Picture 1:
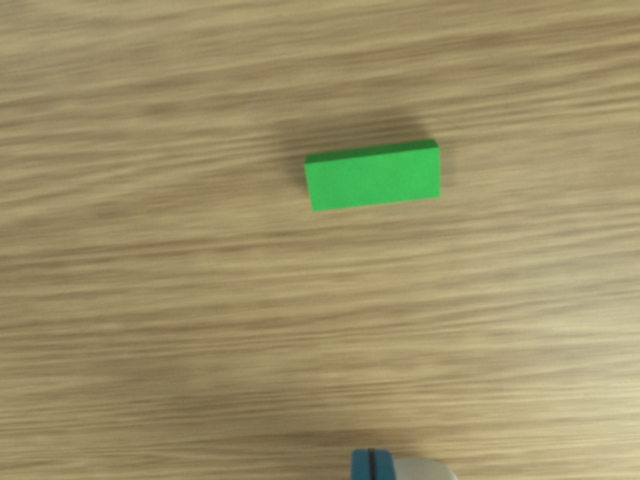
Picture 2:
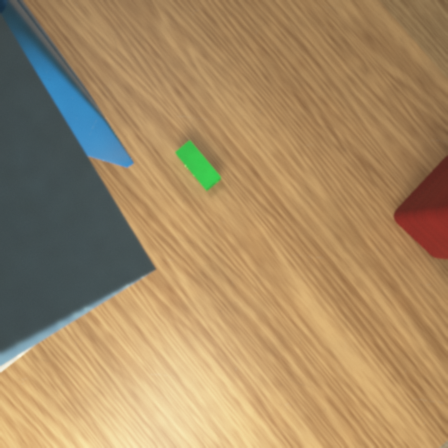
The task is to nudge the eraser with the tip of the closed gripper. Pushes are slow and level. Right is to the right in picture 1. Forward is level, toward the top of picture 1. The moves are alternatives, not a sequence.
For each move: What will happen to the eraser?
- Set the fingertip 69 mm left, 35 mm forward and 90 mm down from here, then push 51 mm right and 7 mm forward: It slides along with almost no turn.
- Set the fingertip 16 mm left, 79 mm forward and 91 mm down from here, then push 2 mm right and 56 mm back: It slides, and turns counterclockwise by about 50° (seen from above).
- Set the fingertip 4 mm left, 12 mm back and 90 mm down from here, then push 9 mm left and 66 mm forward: It slides, and turns clockwise by about 45° (seen from above).
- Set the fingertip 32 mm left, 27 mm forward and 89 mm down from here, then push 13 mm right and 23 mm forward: It slides, and turns clockwise by about 20° (seen from above).
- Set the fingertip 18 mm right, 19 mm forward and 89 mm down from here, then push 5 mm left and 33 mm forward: It slides, and turns counterclockwise by about 40° (seen from above).
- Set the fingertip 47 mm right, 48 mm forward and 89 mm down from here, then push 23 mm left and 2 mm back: It slides along with almost no turn.
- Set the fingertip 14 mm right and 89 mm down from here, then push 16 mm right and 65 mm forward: It slides, and turns counterclockwise by about 45° (seen from above).
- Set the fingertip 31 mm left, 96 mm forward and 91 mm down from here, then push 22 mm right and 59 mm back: It slides, and turns counterclockwise by about 35° (seen from above).
